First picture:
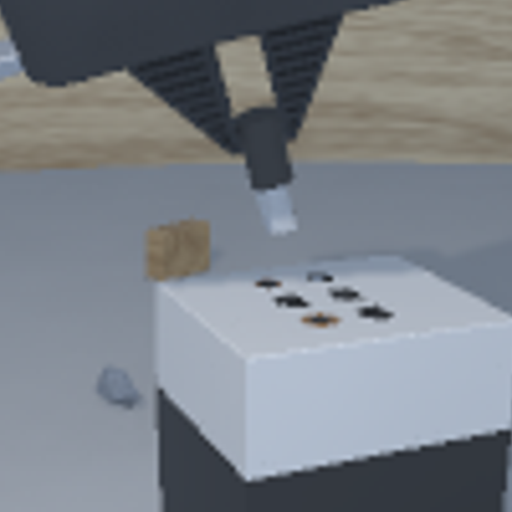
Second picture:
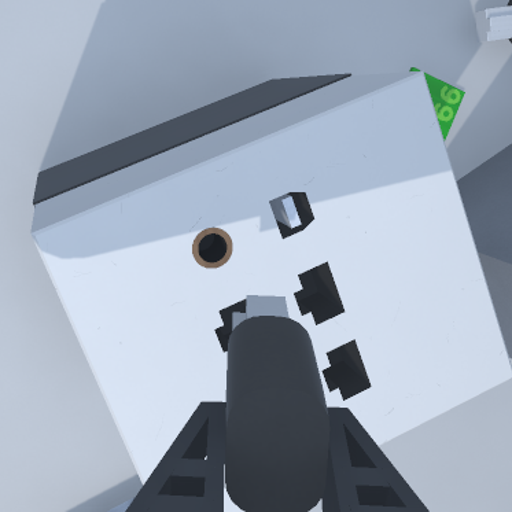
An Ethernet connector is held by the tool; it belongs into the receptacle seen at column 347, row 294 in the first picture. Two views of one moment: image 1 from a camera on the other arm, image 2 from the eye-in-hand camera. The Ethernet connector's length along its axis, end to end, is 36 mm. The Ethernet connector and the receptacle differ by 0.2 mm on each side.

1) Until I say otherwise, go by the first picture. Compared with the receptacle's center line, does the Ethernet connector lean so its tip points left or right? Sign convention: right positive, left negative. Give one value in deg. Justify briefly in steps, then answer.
Tip at x=284, y=225
30 mm back along its center line: x=260, y=132
If it were straight, that would be at x=287, y=127
The difference has a component of 26.1 px left
At about 3.45 px/mm, that's 26.1 / 3.45 = 7.6 mm
Its tail end leans asin(7.6 / 30) = 15° that way, so its tip points right
Answer: 15

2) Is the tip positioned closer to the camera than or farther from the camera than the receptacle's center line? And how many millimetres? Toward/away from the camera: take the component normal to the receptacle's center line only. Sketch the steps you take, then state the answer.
The first picture: tip at x=284, y=225, receptacle at x=347, y=294
The second picture: tip at x=264, y=326, receptacle at x=321, y=293
Let g be the gap along the axis, d the offset away from the first picture's camera, and s the offset to the right in the first picture
s ≈ -19.6 mm
In the first picture it looks 19.9 mm out along the axis: 0.95 g + 0.3 d + 0.01 s = 19.9
In the second picture it looks 10.5 mm across the axis (down is positive): -0.85 d - 0.53 s = 10.5
Solving: g = 21.2 mm, d = -0.1 mm
Answer: 0.1 mm closer

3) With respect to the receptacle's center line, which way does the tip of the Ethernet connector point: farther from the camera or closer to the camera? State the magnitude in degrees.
7° farther

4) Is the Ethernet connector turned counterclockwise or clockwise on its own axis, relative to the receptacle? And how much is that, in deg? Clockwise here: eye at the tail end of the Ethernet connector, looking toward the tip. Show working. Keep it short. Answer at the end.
Across its tip, its midline runs from x=270, y=229 to x=298, y=222
Matched to the receptacle, that would run from x=271, y=231 to x=297, y=220
So it's rolled about 22° clockwise
Answer: 22° clockwise
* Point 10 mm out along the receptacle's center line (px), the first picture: x=348, y=263
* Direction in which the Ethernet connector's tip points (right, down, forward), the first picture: [0.18, 0.80, 0.57]
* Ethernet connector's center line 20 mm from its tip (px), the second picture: x=270, y=387
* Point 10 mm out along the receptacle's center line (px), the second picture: x=341, y=308
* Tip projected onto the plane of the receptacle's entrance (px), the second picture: x=232, y=291
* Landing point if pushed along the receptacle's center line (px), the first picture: x=282, y=292

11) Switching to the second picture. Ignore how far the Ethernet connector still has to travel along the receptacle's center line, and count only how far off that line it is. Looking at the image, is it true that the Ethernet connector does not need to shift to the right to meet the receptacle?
No

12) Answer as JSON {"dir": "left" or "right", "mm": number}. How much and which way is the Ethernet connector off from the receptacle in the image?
{"dir": "left", "mm": 19.5}

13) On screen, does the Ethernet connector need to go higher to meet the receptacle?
No

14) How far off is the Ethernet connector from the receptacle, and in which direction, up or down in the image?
1.7 mm up
